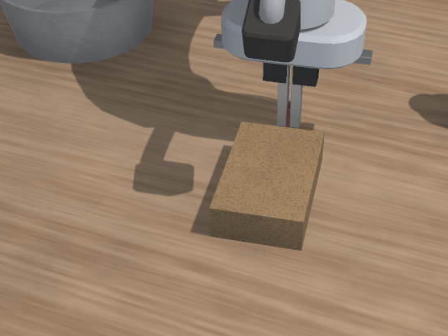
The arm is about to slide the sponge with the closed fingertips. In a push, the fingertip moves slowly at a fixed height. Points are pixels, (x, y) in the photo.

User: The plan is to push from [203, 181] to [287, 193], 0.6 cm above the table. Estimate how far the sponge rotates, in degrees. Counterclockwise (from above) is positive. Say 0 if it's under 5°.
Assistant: 0
